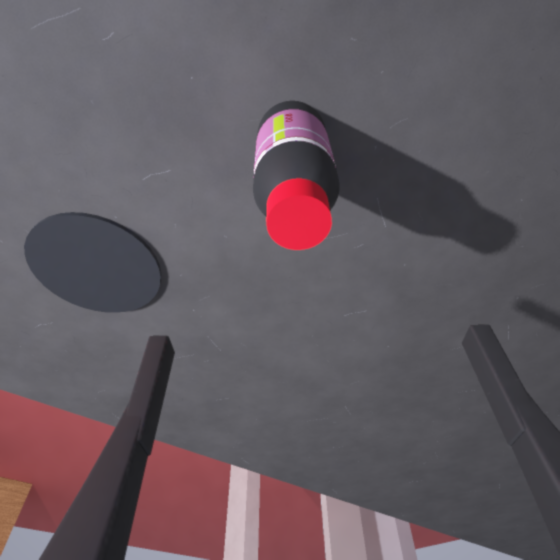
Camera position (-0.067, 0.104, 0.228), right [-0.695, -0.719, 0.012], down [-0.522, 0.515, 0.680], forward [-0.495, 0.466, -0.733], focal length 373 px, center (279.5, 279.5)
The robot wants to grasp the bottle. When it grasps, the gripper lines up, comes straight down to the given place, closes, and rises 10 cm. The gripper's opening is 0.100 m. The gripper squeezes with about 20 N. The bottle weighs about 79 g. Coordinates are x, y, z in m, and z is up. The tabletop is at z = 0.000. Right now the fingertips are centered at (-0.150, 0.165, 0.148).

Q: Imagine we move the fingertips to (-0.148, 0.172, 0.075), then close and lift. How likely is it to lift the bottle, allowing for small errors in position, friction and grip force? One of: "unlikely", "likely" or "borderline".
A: unlikely
